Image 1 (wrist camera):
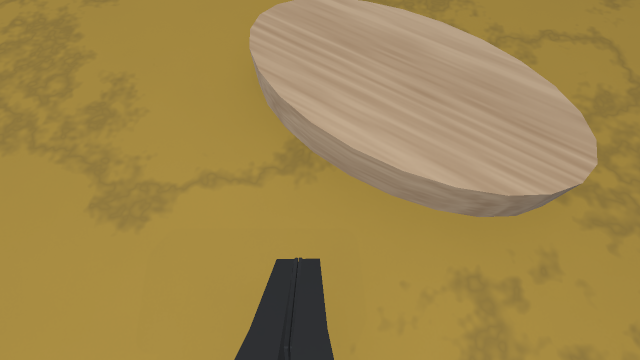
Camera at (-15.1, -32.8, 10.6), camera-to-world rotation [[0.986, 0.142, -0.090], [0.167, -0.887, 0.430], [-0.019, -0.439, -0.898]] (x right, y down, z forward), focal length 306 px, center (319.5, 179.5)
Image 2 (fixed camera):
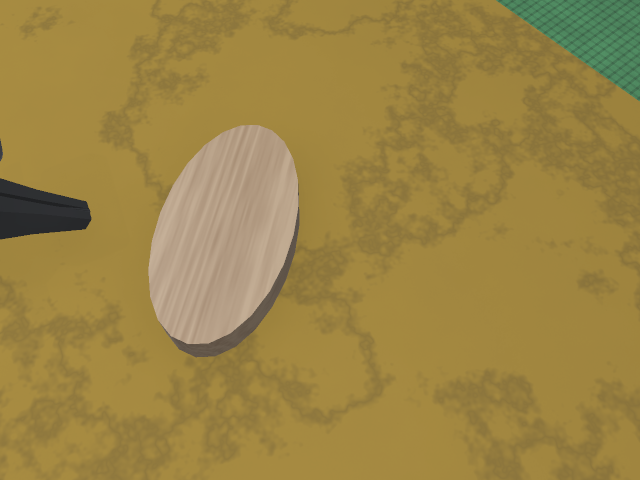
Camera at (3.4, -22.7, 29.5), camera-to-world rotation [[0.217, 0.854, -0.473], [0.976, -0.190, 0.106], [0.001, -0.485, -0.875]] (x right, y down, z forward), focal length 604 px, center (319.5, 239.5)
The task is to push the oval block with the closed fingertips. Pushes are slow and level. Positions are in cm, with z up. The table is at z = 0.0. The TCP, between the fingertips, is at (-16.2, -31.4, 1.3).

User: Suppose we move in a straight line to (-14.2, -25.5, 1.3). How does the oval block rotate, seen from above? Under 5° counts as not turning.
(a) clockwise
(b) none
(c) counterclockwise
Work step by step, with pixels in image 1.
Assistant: The push goes from (299, 268) to (381, 118).
In image 1, it goes mostly up.
The center of mass is at (397, 96). Projected to the push's height, it's at (399, 89).
The push's line passes through the center of mass.
Pushing up, through the center of mass, slides it with almost no turn.
Answer: b

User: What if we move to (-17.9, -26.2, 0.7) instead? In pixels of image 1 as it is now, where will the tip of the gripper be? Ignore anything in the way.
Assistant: (283, 132)
